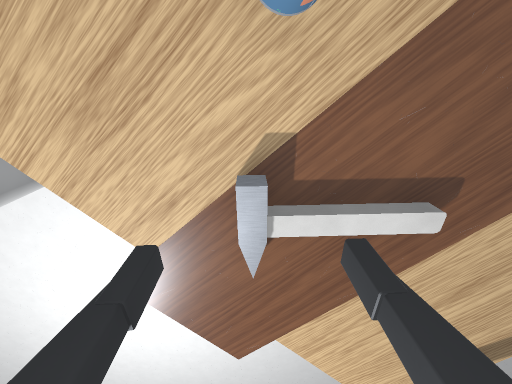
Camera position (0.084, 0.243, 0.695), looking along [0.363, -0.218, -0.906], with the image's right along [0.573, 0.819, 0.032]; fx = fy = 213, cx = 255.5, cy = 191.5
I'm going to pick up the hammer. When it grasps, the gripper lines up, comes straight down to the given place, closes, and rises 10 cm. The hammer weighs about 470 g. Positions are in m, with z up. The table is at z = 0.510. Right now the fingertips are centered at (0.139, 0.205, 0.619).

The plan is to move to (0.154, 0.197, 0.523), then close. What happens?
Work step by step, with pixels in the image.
Open fingertips: (207, 196) and (298, 193)
Their height above the table: 0.013 m
Way in: clear.
The fingers overlap it by 0.013 m from their tips.
Width at the pads: 0.026 m
Once gripped, the pads press on it head-on.
Weight: about 470 g
Center of mass: (262, 220), 0.029 m horizontally from the middle of where it's gripped
The pads can hold that.
Answer: It's held firmly, and lifts cleanly.
